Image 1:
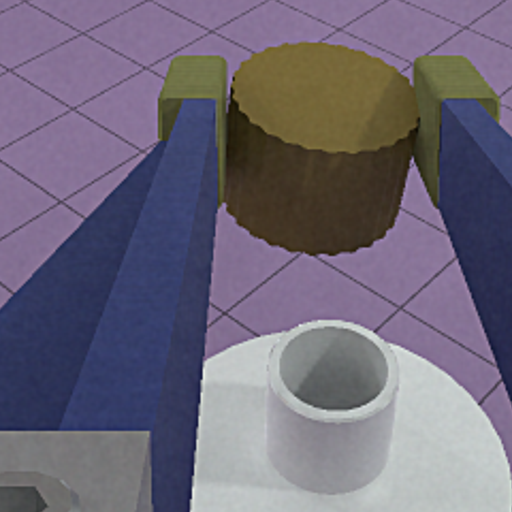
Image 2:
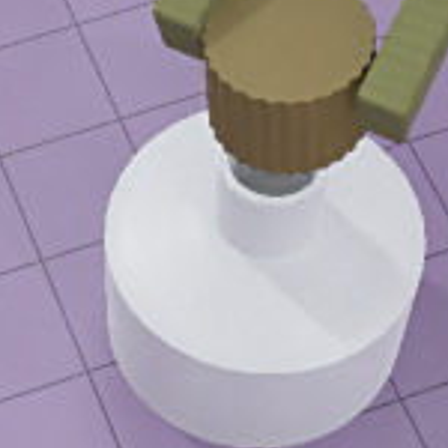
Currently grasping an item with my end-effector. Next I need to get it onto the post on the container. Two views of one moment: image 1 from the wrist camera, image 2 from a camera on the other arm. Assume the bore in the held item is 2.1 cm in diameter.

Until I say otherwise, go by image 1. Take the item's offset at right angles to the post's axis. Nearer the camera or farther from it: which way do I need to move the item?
Nearer the camera.
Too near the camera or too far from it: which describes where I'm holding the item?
Too far from it.
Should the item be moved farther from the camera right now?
No
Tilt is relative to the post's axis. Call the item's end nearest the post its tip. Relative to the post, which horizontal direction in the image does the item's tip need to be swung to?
Right
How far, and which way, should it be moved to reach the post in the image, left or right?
5 mm right
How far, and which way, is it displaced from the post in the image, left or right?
5 mm left
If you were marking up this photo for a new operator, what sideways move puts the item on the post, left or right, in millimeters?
Right, 5 mm
